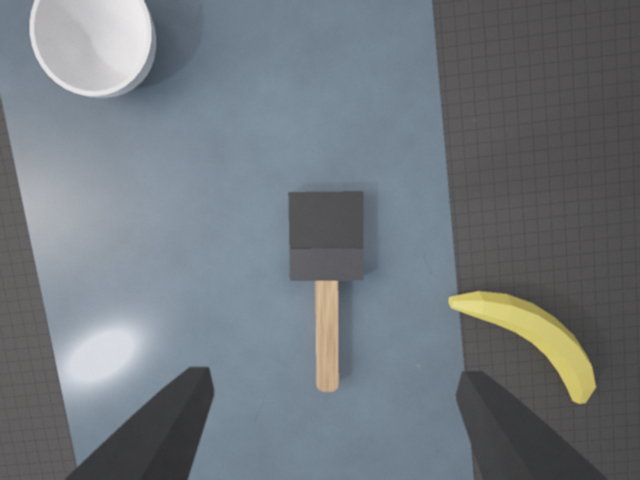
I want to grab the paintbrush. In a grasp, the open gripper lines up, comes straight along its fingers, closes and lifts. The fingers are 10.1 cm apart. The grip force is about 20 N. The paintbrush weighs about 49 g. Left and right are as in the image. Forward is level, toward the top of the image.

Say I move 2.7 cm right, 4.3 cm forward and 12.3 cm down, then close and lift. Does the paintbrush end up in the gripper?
No

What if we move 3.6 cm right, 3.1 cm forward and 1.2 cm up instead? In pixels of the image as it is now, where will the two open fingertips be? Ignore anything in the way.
(294, 318) and (578, 321)
